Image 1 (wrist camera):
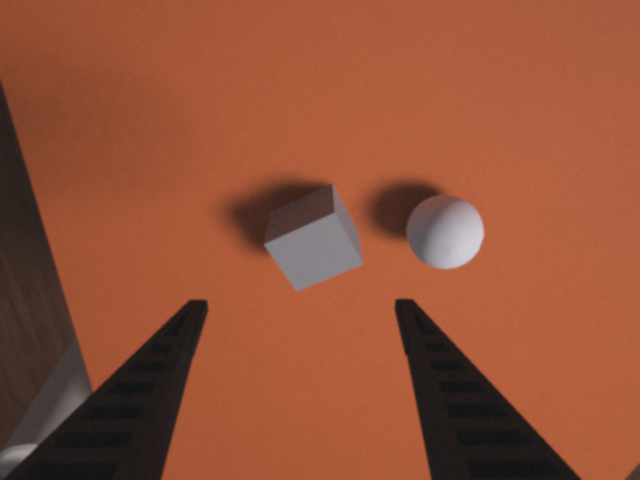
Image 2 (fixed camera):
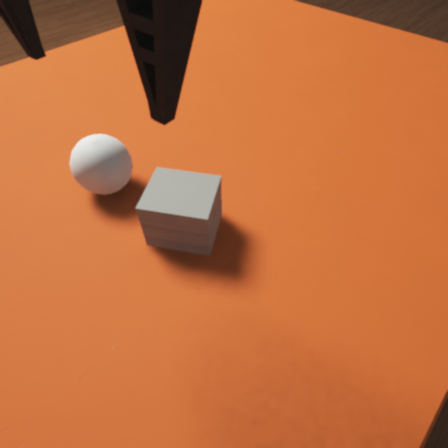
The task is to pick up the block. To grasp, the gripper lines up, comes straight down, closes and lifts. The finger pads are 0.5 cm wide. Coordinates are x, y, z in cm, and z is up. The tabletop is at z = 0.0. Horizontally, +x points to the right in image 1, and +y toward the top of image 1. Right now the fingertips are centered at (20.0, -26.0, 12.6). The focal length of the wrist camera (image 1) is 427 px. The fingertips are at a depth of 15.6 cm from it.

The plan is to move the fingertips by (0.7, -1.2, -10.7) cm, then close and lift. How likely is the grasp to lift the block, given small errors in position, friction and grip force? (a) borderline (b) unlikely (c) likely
b
